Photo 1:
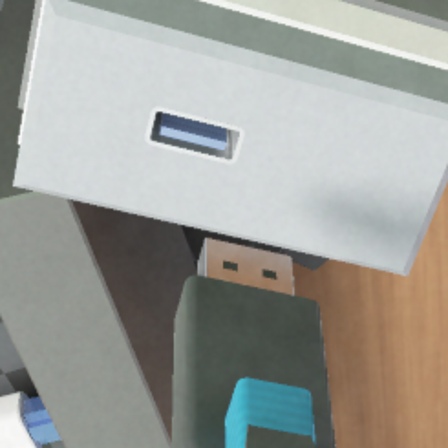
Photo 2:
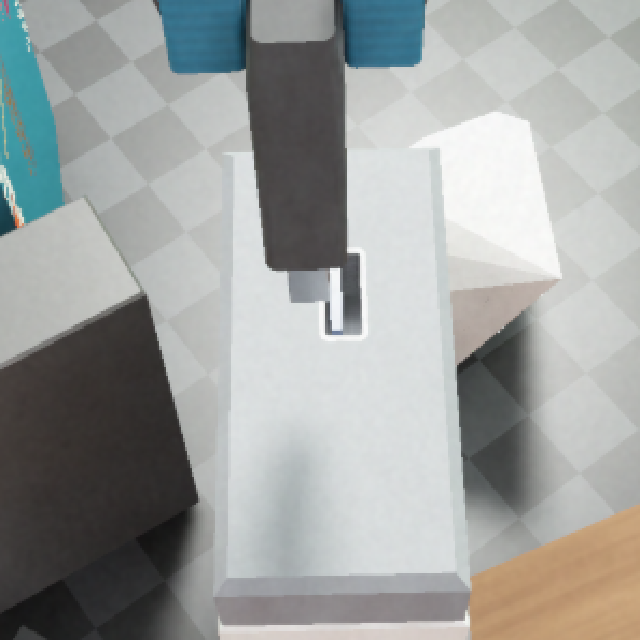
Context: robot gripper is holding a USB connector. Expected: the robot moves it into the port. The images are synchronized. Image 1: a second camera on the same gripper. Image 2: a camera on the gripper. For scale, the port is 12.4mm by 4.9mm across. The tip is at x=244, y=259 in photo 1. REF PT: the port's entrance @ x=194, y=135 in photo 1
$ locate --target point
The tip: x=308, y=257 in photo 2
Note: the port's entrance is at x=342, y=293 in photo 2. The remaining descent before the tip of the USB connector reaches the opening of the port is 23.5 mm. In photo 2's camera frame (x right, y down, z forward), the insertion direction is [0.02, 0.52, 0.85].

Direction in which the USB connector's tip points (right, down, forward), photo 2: [0.02, 0.52, 0.85]
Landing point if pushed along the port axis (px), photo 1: x=240, y=171
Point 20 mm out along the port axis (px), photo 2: x=340, y=213
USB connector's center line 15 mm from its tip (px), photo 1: x=247, y=326
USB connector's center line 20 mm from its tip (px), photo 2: x=302, y=161
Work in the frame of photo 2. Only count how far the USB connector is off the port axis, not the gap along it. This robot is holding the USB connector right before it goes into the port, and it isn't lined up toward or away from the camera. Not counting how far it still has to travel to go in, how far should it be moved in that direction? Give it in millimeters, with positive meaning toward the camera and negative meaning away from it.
-7.7 mm
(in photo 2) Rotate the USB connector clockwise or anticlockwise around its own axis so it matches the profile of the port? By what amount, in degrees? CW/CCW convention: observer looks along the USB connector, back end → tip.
0°
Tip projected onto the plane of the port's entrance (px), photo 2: x=314, y=348
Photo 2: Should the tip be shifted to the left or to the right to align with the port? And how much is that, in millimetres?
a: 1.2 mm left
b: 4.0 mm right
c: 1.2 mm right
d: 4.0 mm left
b
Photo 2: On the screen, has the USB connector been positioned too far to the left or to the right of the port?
It has been positioned too far to the left.
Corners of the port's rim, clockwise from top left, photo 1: x=156, y=110, x=240, y=131, x=232, y=160, x=148, y=140
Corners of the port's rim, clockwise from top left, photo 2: x=323, y=252, x=360, y=251, x=363, y=335, x=324, y=336
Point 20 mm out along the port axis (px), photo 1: x=194, y=209
